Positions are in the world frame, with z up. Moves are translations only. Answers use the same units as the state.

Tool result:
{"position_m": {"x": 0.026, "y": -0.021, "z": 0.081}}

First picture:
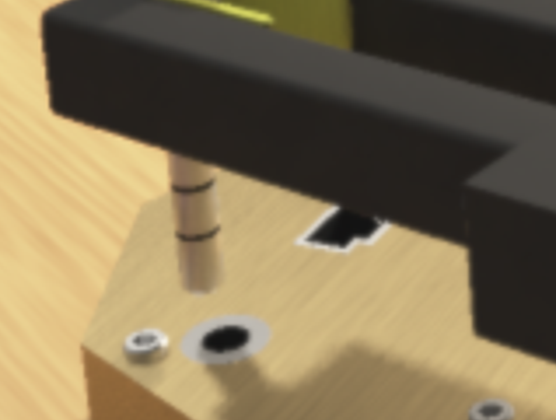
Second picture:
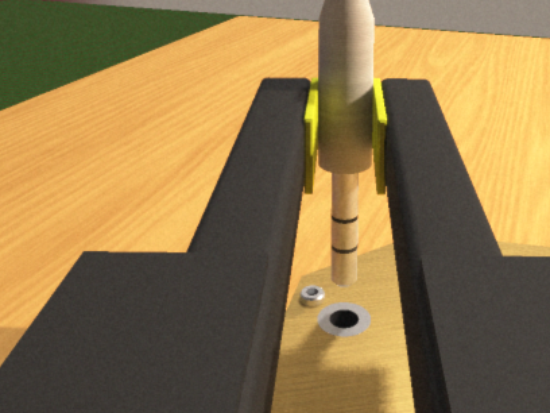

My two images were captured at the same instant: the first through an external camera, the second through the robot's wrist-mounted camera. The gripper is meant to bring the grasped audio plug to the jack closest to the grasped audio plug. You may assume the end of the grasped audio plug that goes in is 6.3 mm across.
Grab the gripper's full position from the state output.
{"x": 0.026, "y": -0.021, "z": 0.081}

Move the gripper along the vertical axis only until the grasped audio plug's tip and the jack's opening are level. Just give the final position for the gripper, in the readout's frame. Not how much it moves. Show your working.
Now at {"x": 0.026, "y": -0.021, "z": 0.081}
Move by {"x": 0.000, "y": 0.000, "z": -0.007}
x: 0.026 + 0.000 = 0.026
y: -0.021 + 0.000 = -0.021
z: 0.081 - 0.007 = 0.074
Answer: {"x": 0.026, "y": -0.021, "z": 0.074}
